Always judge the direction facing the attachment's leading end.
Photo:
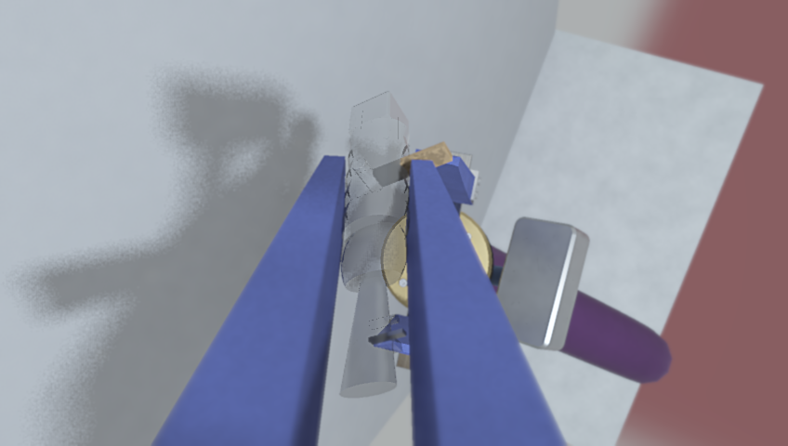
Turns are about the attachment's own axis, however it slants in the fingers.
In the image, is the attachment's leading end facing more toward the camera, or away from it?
Away
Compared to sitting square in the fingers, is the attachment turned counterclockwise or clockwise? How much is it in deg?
Clockwise, 31°
